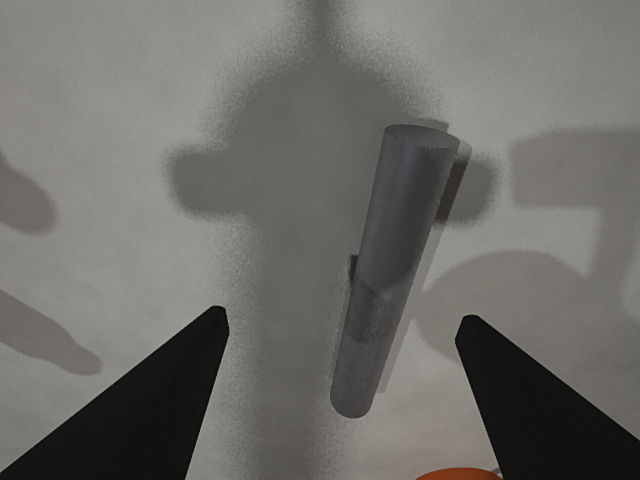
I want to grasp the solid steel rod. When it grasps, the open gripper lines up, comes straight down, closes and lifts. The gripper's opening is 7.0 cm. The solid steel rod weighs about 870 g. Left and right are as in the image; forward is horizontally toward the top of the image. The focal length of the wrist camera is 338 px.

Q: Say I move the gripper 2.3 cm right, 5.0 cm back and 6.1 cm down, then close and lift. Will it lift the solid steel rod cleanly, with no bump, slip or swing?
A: Yes

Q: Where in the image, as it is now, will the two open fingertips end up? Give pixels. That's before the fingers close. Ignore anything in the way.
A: [313, 300] and [445, 304]
